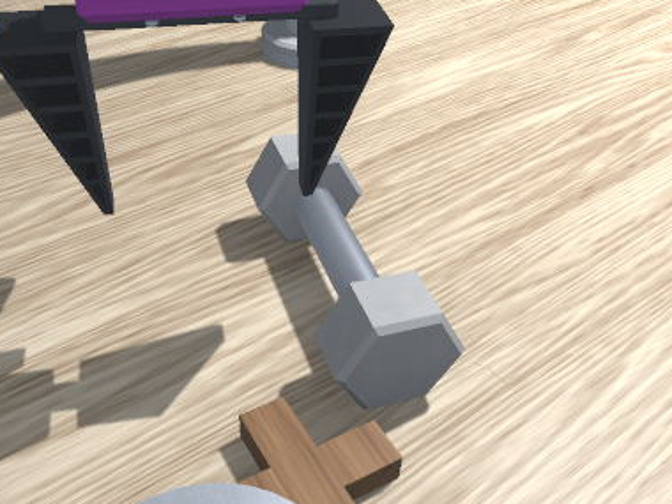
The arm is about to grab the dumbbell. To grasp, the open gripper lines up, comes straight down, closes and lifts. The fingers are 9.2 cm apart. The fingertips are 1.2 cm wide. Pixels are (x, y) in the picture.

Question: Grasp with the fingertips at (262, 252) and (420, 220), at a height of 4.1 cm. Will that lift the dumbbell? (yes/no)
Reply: no
